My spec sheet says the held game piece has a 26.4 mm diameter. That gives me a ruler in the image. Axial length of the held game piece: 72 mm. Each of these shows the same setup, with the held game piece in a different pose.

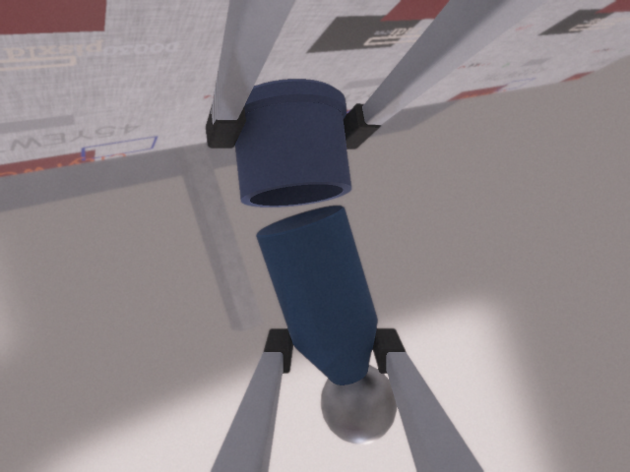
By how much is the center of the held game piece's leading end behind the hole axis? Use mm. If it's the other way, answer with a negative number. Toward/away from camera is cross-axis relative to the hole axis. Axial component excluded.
0.0
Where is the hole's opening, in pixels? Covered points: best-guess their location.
(296, 196)
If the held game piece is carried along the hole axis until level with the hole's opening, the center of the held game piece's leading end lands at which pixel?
(296, 195)

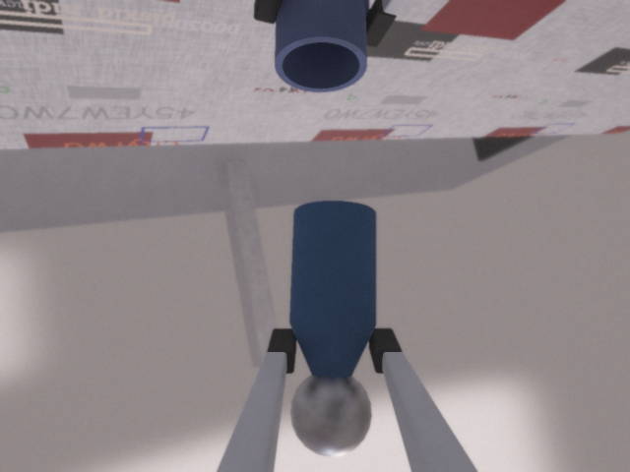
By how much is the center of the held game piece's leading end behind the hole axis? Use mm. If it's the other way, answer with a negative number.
1.4
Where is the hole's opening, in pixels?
(320, 67)
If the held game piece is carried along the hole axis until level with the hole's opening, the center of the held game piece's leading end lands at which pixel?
(333, 69)
